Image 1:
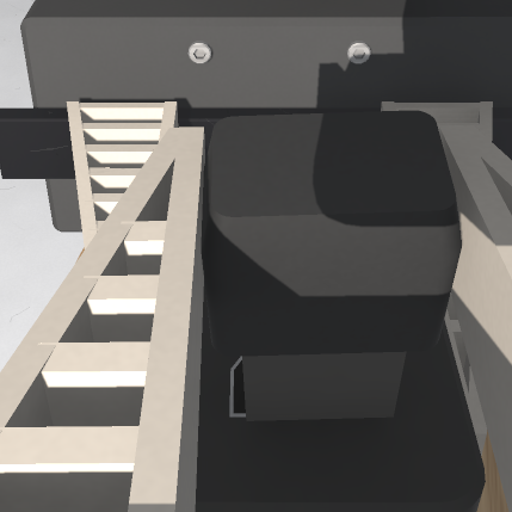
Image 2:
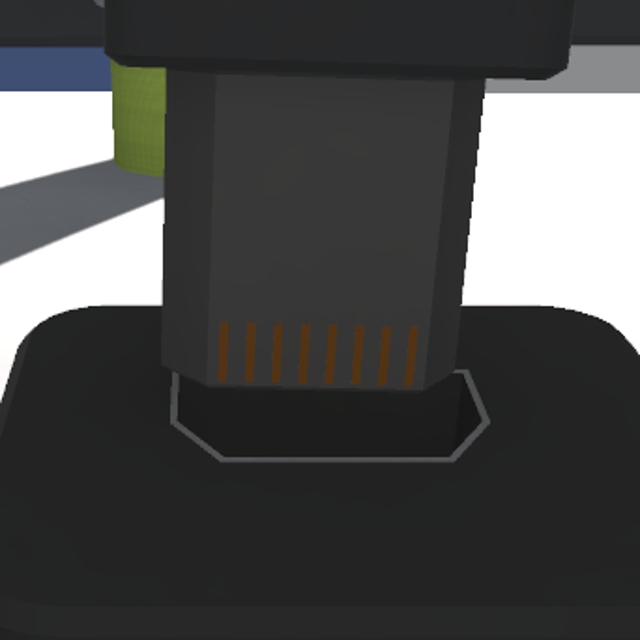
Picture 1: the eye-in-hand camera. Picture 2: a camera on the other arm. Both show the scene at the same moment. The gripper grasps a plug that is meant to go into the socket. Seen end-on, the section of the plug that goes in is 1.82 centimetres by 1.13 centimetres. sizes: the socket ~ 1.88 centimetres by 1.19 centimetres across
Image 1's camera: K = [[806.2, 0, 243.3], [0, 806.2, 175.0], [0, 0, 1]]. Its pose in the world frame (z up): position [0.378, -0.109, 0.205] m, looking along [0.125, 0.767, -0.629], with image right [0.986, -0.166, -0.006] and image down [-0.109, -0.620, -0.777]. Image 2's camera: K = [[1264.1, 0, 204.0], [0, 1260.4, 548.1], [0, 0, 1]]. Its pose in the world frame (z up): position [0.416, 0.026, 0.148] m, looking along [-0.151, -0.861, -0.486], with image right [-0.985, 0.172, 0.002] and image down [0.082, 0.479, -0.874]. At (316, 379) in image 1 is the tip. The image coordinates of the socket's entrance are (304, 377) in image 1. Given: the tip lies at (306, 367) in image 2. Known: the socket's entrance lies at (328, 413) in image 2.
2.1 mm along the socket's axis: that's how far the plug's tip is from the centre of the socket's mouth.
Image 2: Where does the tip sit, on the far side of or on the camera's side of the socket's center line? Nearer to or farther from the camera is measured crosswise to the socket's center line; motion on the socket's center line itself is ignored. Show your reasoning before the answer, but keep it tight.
Image 2: tip at (306, 367), socket at (328, 413)
Image 1: tip at (316, 379), socket at (304, 377)
Let g be the gap along the axis, d the offset away from image 2's camera, and s the offset to the right in image 2
s ≈ -1.5 mm
In image 2 it looks 2.8 mm out along the axis: 0.9 g + 0.44 d = 2.8
In image 1 it looks -0.2 mm out along the axis: 0.65 g - 0.76 d = -0.2
Solving: g = 2.1 mm, d = 2.1 mm
=> far side
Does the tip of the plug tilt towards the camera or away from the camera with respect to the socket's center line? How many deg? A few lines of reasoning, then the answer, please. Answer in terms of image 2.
If it were straight, the plug would be seen about 66° from end-on
It's seen about 76° from end-on
Its rear end leans 76 - 66 = 10° away from the camera, so its tip points towards the camera
=> towards, 10°
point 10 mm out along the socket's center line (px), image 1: (307, 324)
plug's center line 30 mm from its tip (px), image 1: (324, 226)
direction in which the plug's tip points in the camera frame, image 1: [0.03, 0.70, 0.71]
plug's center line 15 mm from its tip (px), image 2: (321, 116)
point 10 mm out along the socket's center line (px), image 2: (337, 258)
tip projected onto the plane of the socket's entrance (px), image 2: (304, 397)
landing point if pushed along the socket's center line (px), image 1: (315, 390)
